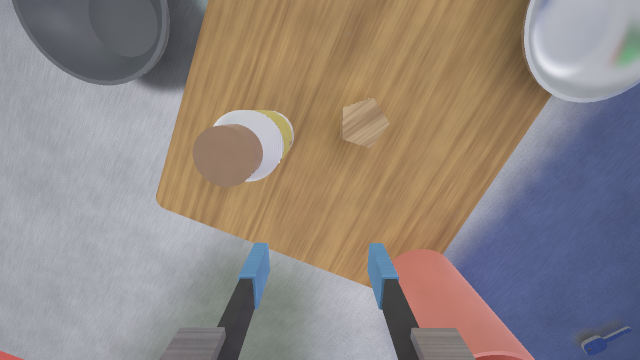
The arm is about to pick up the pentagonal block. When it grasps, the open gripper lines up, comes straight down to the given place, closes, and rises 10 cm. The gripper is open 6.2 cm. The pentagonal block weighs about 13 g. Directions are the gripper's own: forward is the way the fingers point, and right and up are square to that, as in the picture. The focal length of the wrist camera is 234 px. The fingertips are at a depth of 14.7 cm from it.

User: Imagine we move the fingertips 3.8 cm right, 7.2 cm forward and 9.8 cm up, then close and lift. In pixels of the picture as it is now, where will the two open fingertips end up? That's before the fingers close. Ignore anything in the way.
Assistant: [327, 98] and [404, 99]

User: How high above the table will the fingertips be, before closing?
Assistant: 0.9 cm

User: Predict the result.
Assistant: It's held firmly, and lifts cleanly.
